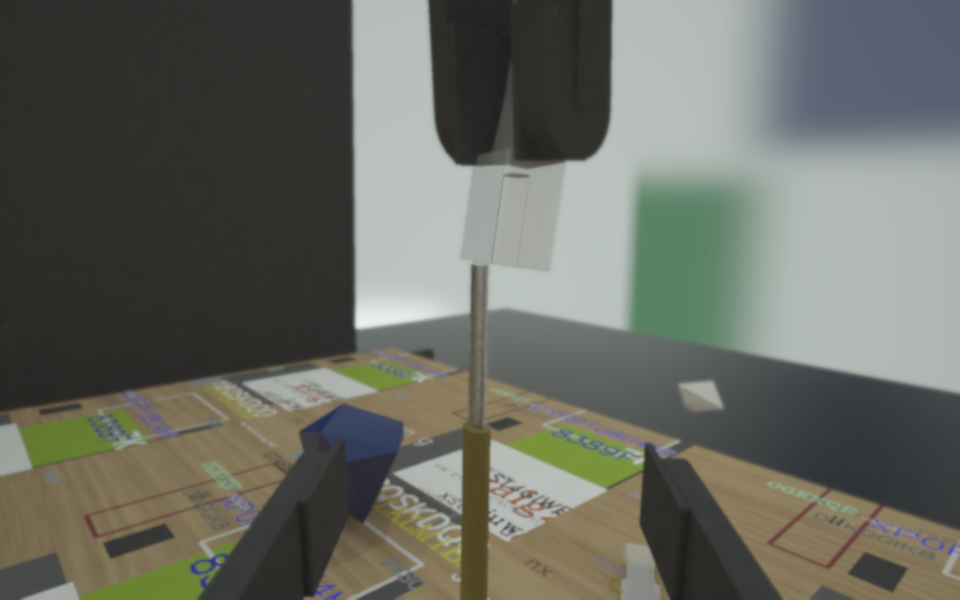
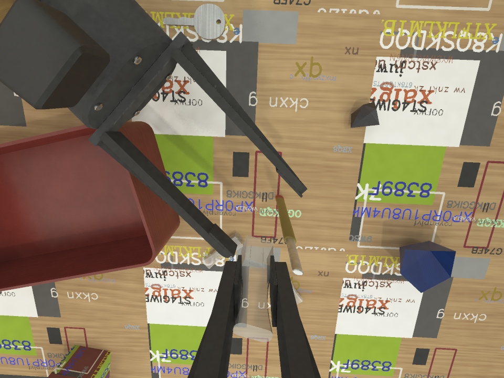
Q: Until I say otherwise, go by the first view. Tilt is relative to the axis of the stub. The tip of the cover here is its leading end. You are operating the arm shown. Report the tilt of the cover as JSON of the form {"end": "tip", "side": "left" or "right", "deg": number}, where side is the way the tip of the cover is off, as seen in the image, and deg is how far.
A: {"end": "tip", "side": "left", "deg": 6.8}
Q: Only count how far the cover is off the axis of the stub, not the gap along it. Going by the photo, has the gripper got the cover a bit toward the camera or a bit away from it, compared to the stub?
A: A bit toward the camera, 26 mm.
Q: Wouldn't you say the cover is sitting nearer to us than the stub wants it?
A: Yes
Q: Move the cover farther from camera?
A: Yes
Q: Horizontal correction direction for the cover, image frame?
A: left
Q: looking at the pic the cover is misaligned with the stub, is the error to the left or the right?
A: to the right
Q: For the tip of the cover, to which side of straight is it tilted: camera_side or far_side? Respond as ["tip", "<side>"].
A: ["tip", "camera_side"]
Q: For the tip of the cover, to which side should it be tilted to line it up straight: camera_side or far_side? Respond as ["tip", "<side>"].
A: ["tip", "far_side"]
